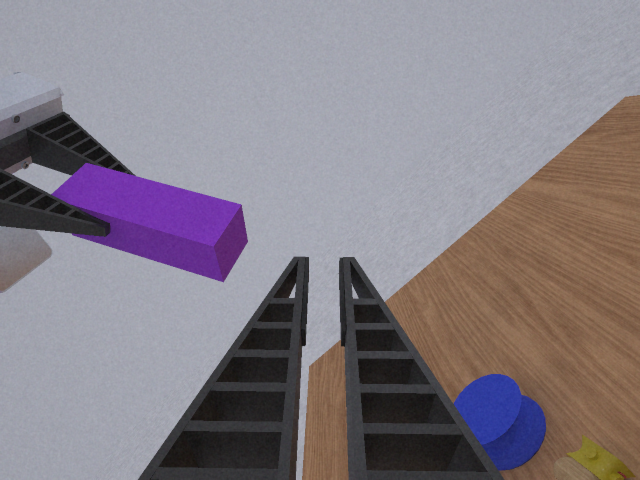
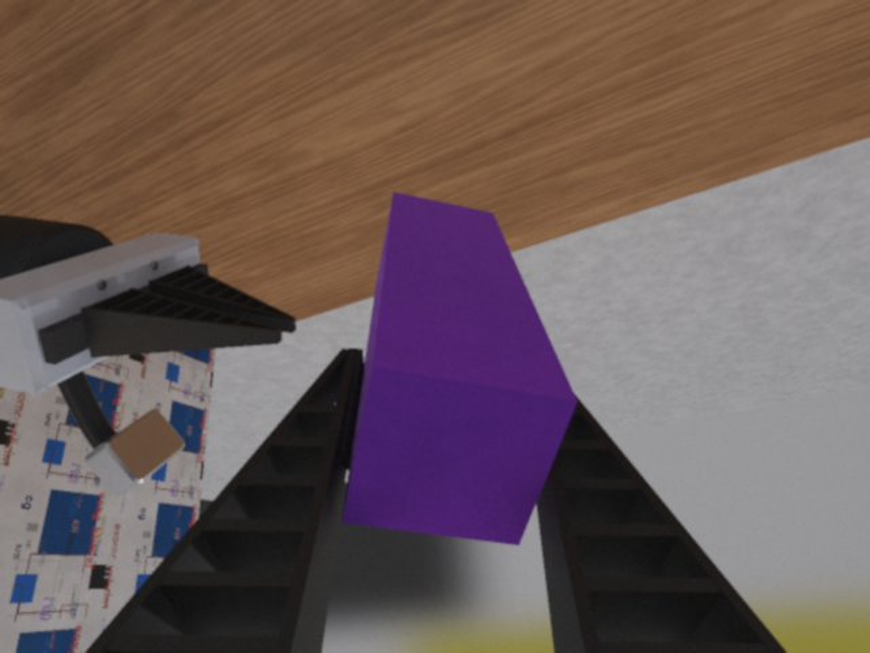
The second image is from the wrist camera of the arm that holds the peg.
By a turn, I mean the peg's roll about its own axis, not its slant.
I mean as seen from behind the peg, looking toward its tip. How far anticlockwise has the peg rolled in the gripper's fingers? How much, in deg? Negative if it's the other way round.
-12

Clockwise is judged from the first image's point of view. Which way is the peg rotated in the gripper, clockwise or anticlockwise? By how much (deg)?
Anticlockwise, 12°
